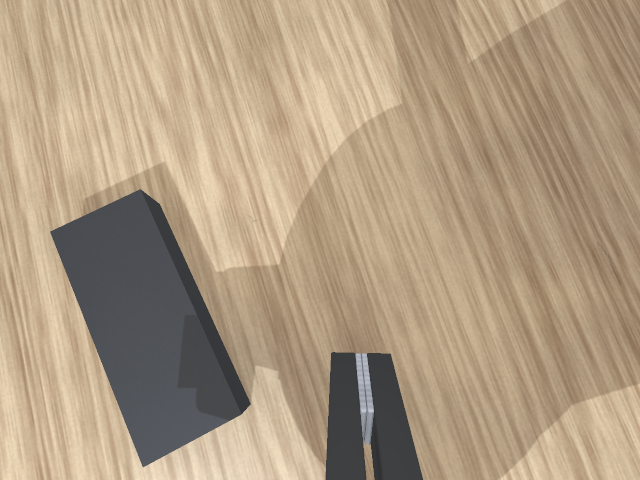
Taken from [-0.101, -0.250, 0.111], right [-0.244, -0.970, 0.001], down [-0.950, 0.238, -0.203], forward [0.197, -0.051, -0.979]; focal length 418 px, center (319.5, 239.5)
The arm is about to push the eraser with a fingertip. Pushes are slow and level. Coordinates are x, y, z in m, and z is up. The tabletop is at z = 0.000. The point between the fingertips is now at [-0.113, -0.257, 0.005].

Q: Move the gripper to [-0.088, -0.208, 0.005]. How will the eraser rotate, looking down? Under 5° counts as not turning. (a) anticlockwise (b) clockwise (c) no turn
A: b
